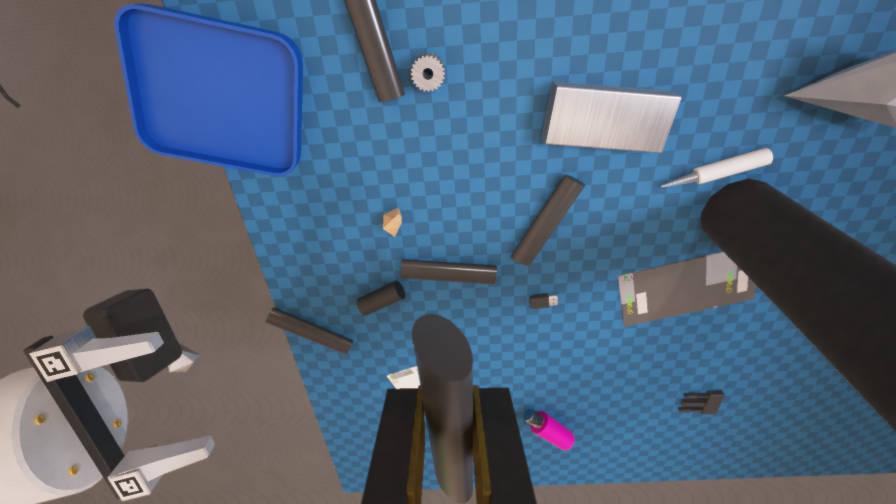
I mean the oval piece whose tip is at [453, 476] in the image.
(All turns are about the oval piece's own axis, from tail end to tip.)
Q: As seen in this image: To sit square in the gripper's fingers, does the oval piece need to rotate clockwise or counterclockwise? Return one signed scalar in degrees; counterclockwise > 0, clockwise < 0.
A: -29
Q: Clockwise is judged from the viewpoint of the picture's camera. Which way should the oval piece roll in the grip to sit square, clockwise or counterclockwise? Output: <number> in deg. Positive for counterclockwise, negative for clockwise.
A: -29
